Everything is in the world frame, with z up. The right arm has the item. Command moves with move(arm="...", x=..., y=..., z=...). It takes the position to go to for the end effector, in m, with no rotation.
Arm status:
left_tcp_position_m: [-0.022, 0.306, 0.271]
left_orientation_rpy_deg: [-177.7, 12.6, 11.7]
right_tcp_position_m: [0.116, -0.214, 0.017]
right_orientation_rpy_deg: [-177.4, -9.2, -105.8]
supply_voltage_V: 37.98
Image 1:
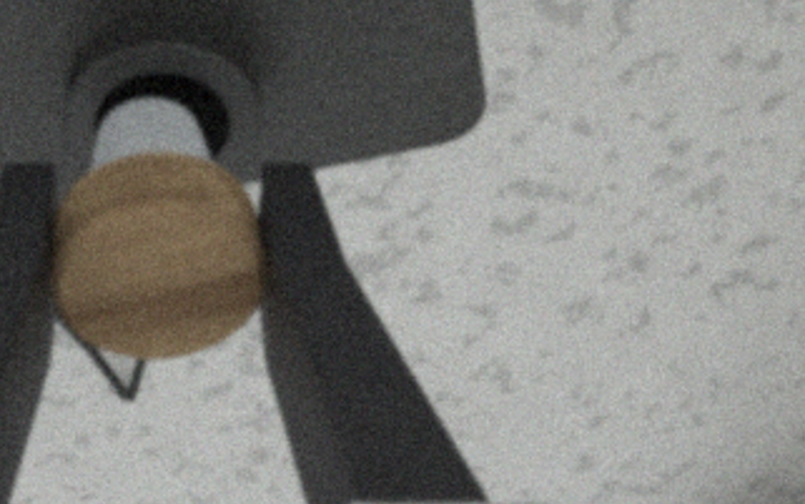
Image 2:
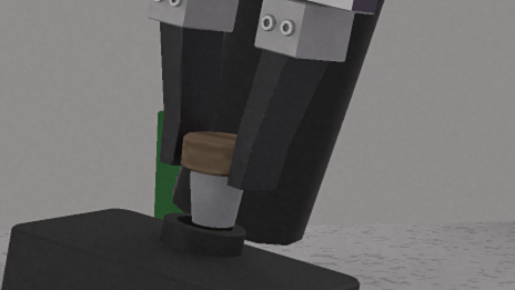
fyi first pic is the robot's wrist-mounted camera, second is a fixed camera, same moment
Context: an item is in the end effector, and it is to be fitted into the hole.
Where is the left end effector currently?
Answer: [-0.022, 0.306, 0.271]
